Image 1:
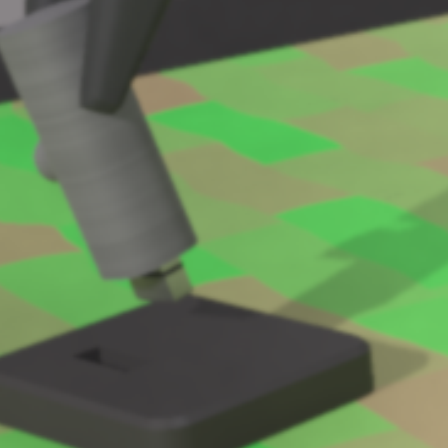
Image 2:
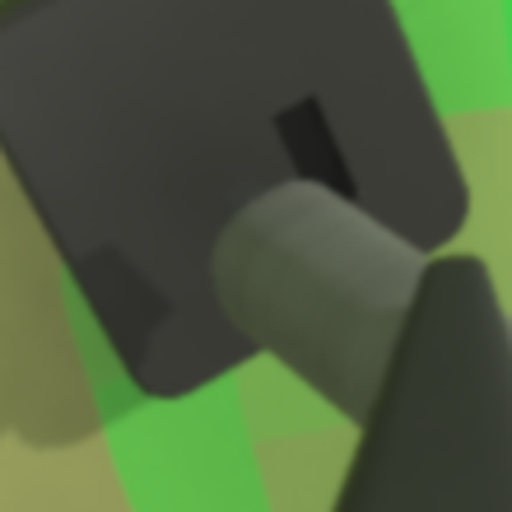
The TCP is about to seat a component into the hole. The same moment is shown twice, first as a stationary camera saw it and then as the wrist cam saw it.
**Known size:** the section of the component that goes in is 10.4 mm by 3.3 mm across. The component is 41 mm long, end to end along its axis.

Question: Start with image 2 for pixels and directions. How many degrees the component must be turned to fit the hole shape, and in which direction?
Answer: 6° counterclockwise
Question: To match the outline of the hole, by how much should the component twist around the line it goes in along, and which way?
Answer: Anticlockwise, 6°.
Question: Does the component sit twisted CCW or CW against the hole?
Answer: It sits twisted 6° CW.
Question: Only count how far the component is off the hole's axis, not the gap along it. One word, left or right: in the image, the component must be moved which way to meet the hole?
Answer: right
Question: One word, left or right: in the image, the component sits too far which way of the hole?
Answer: left
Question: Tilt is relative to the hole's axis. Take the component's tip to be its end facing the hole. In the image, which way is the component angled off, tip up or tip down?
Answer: Tip up
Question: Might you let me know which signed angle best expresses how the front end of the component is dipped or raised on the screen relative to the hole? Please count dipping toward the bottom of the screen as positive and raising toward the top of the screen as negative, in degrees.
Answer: -7°
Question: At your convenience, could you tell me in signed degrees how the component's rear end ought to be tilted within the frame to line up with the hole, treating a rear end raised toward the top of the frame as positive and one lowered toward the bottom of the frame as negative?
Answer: +7°
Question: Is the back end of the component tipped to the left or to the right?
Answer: right
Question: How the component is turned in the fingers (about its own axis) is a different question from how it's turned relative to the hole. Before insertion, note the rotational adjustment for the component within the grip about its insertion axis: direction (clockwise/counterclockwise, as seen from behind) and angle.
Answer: Clockwise, 4°
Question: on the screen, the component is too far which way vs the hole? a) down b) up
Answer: a
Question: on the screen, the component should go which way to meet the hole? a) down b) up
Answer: b
